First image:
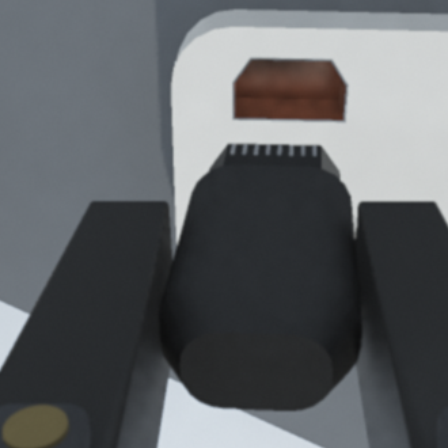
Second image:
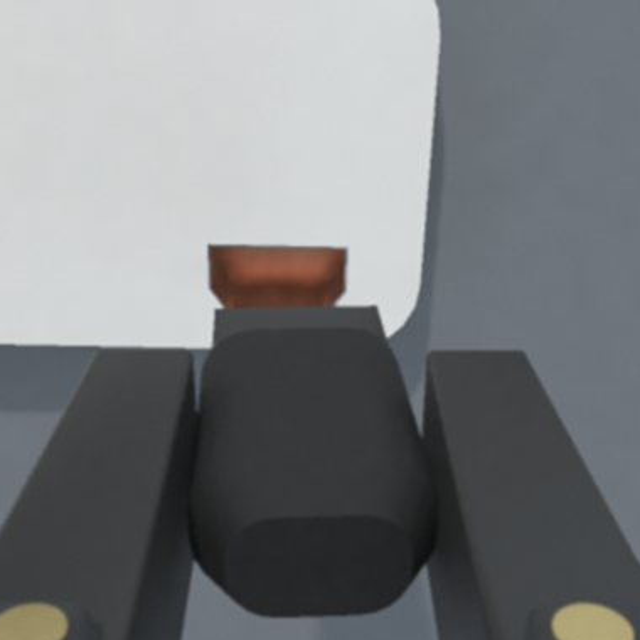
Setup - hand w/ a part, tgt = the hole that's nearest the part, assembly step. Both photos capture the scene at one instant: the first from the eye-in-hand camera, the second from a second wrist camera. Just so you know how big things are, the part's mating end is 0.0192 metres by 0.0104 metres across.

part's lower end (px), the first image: (274, 175)
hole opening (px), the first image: (290, 90)
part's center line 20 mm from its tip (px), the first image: (267, 247)
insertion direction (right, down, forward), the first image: [0.00, -0.49, 0.87]
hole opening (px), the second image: (277, 282)
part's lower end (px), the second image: (296, 346)
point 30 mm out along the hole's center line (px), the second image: (271, 379)
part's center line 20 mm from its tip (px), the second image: (304, 425)
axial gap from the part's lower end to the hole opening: 27.9 mm
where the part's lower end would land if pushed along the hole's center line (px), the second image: (298, 260)
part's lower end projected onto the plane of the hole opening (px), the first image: (272, 109)
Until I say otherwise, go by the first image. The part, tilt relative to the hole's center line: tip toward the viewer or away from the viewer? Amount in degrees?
2 degrees toward
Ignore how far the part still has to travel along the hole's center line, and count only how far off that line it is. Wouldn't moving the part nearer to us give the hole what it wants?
Yes
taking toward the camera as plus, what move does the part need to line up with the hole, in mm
+3.2 mm
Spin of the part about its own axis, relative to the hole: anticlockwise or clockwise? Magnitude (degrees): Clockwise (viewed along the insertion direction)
1 degree anticlockwise
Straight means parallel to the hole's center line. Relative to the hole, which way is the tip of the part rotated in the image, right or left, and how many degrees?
Right, 3 degrees
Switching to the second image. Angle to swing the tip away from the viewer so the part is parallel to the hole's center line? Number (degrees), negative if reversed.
-2
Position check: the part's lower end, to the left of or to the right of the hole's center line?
right
